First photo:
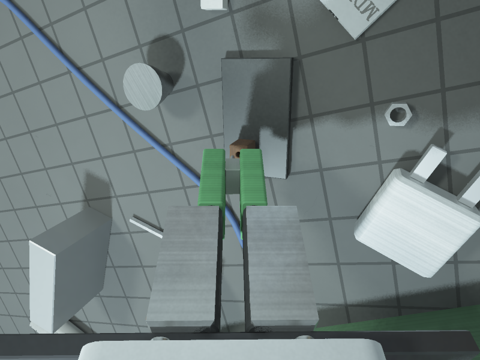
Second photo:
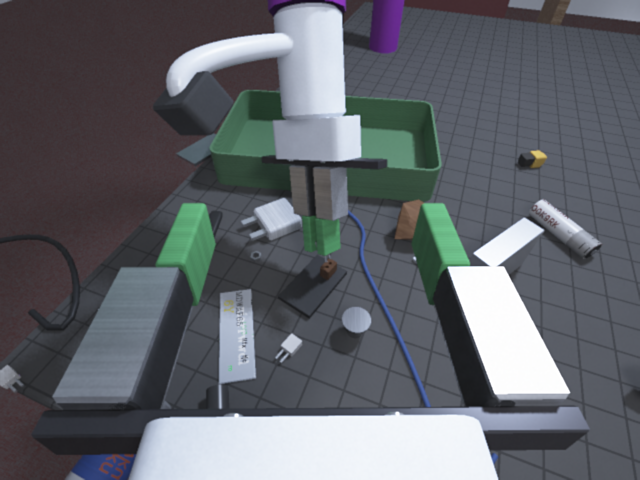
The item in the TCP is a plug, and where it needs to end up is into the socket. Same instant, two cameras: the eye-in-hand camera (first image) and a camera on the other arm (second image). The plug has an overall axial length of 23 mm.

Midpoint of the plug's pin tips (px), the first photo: (232, 162)
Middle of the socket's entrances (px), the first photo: (238, 159)
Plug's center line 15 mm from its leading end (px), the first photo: (232, 174)
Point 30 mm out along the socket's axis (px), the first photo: (213, 180)
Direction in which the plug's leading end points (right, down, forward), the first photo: [-0.02, -0.40, 0.91]
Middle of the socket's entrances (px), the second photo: (328, 264)
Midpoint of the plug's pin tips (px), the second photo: (328, 259)
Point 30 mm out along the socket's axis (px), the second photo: (329, 243)
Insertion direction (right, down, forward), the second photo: [-0.01, 0.67, 0.74]
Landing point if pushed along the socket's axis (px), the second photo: (327, 265)
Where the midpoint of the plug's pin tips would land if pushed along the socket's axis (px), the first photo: (238, 157)
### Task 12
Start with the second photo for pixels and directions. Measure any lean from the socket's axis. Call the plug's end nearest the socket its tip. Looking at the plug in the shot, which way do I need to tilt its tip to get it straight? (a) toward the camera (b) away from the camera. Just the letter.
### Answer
b
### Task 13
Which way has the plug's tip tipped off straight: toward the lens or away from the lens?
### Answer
Toward the lens, by 14°.
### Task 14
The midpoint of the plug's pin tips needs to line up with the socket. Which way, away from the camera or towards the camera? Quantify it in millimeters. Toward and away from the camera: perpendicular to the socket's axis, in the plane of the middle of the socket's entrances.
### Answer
0.9 mm away
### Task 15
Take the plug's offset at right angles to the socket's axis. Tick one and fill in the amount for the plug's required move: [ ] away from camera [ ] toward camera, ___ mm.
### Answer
Away from camera, 0.9 mm
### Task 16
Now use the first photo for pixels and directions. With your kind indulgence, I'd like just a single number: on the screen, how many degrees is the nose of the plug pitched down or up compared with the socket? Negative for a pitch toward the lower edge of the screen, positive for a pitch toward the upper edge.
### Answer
+2°
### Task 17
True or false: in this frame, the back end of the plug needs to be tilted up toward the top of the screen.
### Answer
True
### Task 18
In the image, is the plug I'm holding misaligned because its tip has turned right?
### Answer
No
